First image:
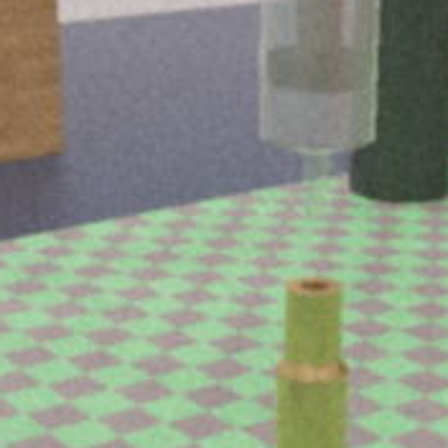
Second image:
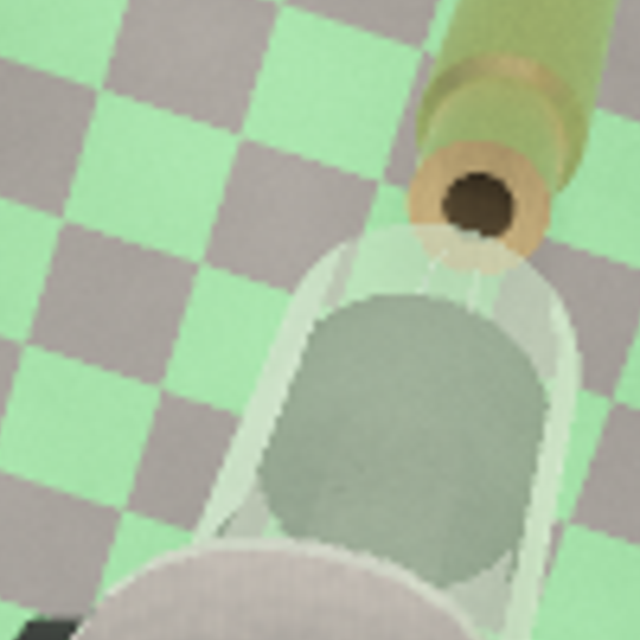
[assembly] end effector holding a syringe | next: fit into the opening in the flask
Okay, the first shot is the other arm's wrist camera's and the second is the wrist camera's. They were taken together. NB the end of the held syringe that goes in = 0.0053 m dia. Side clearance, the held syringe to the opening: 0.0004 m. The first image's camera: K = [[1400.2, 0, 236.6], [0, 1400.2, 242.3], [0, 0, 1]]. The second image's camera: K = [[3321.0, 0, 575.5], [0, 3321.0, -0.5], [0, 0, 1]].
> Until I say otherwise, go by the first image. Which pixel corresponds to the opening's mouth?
(314, 285)
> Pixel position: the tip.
(315, 218)
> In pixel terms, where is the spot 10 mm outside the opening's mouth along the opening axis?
(315, 239)
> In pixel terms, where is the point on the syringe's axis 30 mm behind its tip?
(318, 72)
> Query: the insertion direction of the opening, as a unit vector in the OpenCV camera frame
[0.00, 0.95, 0.31]
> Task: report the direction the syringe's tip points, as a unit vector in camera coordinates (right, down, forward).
[0.00, 0.95, 0.31]
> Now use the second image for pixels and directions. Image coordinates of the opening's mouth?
(478, 207)
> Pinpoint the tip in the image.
(454, 276)
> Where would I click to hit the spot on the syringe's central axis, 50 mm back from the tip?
(367, 568)
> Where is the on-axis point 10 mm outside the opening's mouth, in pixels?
(465, 252)
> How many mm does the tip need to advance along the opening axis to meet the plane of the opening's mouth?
14.7 mm
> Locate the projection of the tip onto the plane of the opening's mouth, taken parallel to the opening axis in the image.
(474, 209)
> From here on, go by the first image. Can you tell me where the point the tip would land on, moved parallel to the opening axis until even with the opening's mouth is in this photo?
(313, 286)
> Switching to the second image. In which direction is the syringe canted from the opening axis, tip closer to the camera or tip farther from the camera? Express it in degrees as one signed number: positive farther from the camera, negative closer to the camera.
0
